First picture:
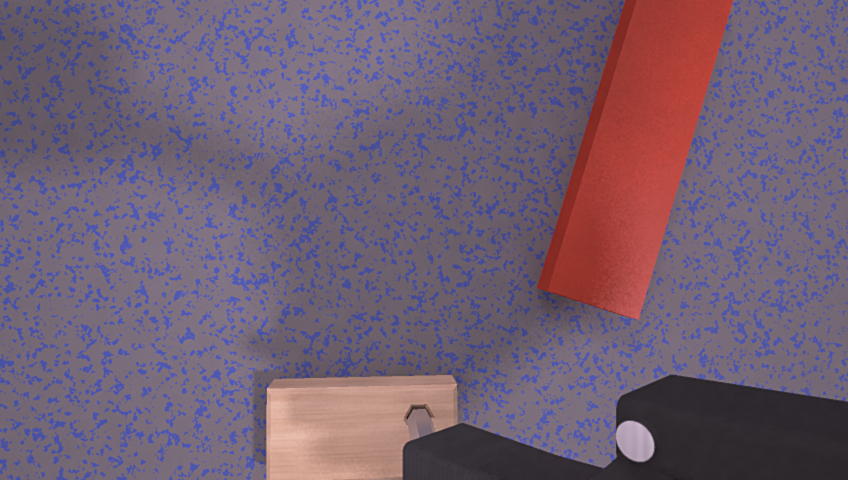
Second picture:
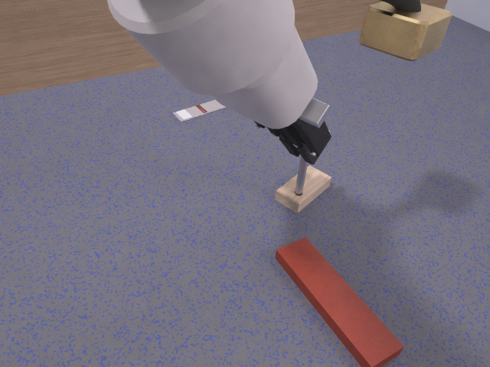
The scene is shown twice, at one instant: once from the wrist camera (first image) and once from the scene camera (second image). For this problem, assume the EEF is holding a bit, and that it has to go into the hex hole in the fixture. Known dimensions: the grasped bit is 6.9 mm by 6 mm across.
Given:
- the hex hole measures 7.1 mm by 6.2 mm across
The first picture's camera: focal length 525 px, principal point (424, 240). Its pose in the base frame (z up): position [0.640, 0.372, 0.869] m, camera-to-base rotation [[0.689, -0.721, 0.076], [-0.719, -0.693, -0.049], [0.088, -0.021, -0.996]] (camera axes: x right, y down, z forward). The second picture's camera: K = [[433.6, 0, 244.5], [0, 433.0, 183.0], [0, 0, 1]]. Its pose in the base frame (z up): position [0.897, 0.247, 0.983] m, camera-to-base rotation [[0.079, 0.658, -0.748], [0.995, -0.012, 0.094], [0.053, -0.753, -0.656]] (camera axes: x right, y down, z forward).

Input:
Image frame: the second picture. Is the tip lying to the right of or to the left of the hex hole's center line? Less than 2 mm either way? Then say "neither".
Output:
neither

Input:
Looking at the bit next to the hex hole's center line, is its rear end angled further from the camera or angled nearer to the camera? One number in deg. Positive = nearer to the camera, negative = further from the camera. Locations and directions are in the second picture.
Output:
0
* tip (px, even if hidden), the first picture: (419, 419)
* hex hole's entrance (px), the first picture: (419, 418)
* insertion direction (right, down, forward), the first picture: [-0.09, 0.02, 1.00]
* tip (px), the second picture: (298, 191)
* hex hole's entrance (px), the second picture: (298, 192)
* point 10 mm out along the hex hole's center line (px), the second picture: (299, 184)
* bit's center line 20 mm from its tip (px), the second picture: (301, 174)
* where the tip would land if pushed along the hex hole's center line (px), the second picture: (298, 192)
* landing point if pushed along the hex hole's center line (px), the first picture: (418, 418)
